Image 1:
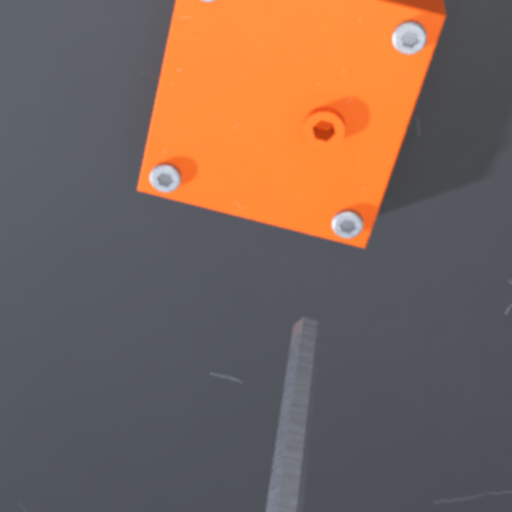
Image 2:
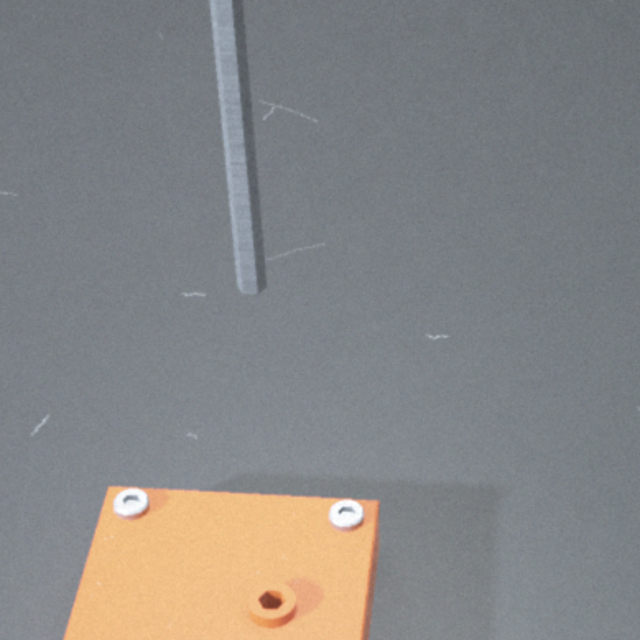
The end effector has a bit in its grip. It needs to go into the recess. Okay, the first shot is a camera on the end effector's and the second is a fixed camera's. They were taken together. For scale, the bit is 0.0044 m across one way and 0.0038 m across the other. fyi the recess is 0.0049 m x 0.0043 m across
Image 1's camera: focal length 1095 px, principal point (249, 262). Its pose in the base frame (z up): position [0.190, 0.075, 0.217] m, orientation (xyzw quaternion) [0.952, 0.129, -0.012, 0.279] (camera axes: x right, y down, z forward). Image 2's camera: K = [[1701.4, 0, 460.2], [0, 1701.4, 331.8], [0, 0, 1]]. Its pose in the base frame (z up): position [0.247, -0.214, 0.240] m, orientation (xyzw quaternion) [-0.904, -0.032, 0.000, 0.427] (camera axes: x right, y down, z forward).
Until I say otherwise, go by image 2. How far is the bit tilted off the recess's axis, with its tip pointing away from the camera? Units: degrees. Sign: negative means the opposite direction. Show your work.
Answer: If it were straight, the bit would be seen about 52° from end-on
It's seen about 54° from end-on
Its rear end leans 54 - 52 = 2° further from the camera, so its tip points nearer to the camera
=> -2
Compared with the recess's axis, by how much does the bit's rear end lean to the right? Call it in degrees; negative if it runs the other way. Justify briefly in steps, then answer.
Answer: Tip at (252, 288)
30 mm back along its center line: (236, 112)
If it were straight, that would be at (241, 115)
The difference has a component of 4.8 px to the left
At about 7.35 px/mm, that's 4.8 / 7.35 = 0.7 mm
Its rear end leans asin(0.7 / 30) = 1° that way, so its tip points to the right
=> -1
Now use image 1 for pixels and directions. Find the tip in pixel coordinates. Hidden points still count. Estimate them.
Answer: (307, 328)
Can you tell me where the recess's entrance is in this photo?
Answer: (324, 130)
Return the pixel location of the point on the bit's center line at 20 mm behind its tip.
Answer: (297, 410)
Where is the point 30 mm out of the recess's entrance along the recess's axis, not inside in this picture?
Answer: (317, 202)
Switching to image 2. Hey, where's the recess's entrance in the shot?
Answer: (271, 600)
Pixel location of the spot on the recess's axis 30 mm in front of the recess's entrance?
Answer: (263, 476)
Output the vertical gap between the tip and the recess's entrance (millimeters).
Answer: 68.8
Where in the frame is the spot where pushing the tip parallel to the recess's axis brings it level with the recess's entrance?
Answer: (272, 600)
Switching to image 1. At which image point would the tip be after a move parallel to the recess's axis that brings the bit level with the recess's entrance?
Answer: (324, 131)
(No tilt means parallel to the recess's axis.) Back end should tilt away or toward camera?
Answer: away
